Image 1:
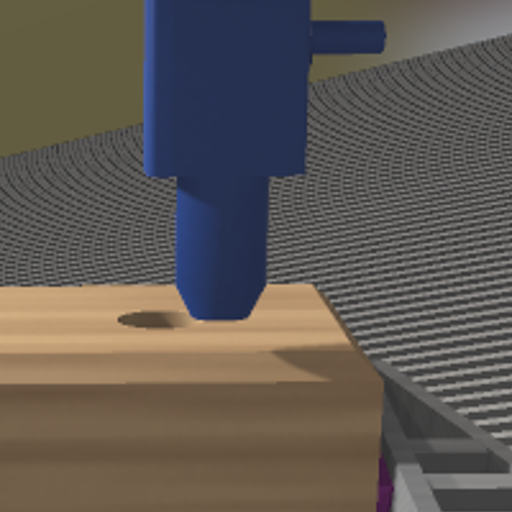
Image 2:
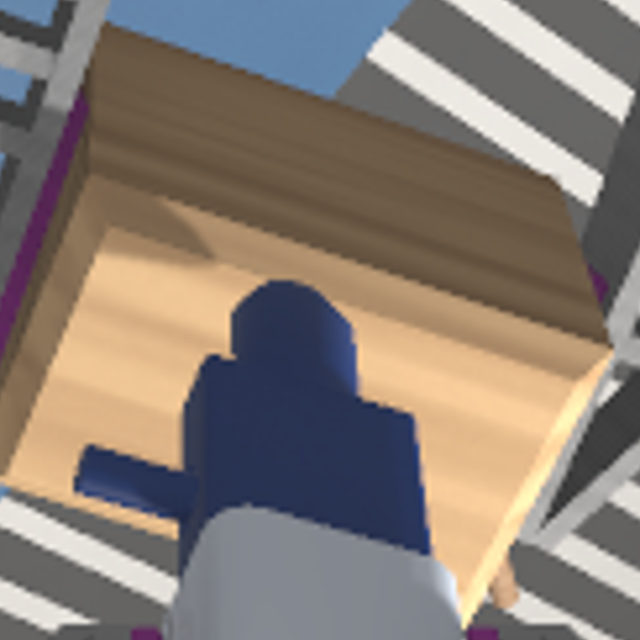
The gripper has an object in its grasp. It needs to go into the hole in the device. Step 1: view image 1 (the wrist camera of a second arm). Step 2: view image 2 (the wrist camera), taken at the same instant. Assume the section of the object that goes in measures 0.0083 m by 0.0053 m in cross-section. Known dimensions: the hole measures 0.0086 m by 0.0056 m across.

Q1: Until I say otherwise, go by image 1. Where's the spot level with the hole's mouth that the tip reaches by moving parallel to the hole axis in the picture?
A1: (219, 354)
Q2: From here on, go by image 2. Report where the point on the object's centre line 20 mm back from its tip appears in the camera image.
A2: (301, 480)
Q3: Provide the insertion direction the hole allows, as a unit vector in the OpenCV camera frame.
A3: [0.01, -0.50, 0.87]
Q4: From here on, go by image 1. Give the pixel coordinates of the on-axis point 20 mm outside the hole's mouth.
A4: (162, 121)
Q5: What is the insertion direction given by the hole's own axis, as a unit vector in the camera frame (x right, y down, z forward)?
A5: [0.01, 0.97, 0.26]
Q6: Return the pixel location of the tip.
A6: (220, 316)
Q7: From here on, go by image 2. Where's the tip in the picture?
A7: (291, 303)
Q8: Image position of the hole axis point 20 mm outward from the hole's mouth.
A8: (315, 584)
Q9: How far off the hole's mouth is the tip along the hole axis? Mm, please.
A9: 4 mm
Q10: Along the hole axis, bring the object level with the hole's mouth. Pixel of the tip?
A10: (288, 277)
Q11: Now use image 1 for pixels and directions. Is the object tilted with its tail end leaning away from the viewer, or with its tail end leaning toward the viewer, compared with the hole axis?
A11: Away
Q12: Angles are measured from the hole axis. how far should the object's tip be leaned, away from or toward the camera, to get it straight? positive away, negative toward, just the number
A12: +3°
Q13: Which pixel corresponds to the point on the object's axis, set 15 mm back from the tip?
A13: (223, 153)
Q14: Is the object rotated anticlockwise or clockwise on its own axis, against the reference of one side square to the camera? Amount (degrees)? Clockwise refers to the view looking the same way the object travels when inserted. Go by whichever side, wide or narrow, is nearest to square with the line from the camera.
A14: 9° anticlockwise
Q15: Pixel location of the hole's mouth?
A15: (160, 319)
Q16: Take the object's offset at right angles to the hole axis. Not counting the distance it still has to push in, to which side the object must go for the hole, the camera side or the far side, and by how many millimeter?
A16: To the far side, 9 mm.
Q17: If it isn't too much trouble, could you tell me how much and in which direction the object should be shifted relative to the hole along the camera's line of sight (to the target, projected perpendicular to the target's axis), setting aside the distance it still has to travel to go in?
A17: 9 mm away from the camera
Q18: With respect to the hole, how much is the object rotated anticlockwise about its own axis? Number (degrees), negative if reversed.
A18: 2
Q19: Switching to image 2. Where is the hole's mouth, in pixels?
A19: (296, 417)
